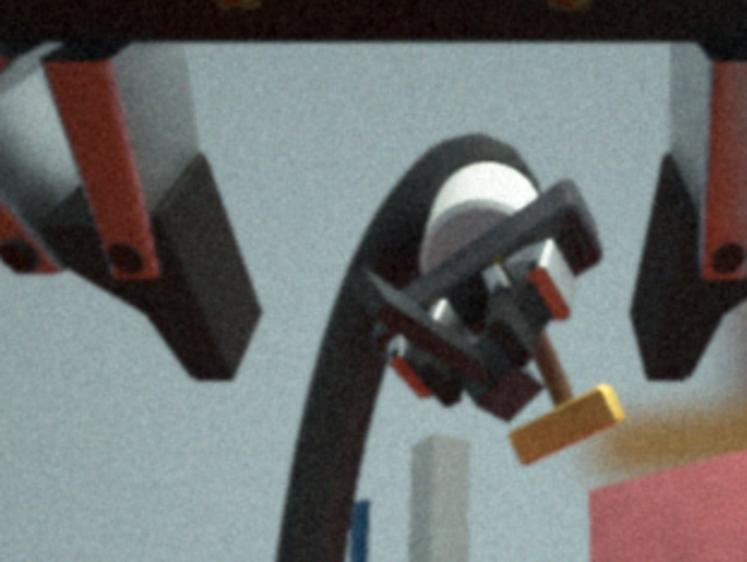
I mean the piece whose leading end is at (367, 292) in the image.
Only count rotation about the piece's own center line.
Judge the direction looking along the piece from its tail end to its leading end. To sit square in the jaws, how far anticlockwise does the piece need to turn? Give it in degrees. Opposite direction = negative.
+19

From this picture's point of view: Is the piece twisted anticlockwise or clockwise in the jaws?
anticlockwise
